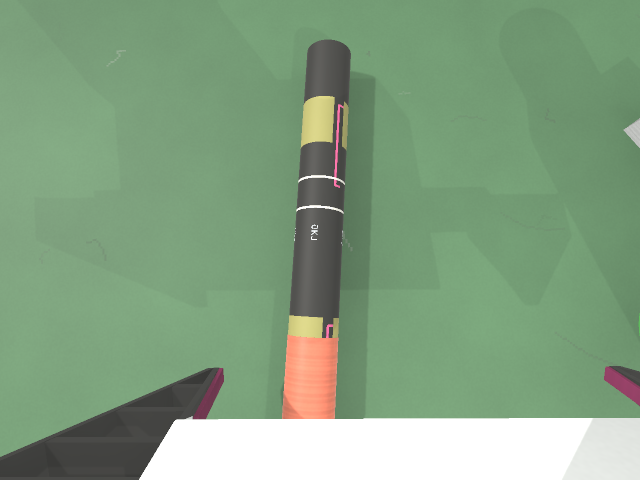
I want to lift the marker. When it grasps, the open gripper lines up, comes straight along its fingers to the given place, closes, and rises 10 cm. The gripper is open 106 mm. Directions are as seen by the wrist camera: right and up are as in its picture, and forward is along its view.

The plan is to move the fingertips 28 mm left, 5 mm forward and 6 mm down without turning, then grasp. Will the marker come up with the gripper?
No

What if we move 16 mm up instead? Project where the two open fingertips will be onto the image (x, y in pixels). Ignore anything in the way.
(225, 317) and (605, 315)
